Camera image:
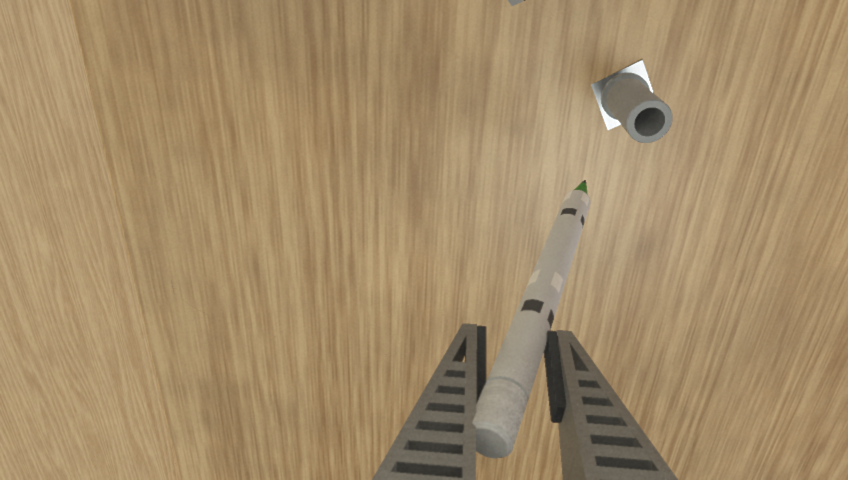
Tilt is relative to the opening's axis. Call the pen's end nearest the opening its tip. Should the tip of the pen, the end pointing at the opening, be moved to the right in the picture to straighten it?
No
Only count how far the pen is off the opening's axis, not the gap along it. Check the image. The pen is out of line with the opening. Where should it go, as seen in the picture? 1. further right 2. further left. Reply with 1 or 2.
1
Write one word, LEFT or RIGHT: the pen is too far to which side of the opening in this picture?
LEFT
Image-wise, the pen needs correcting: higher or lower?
Higher
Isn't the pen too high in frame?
No
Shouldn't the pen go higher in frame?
Yes
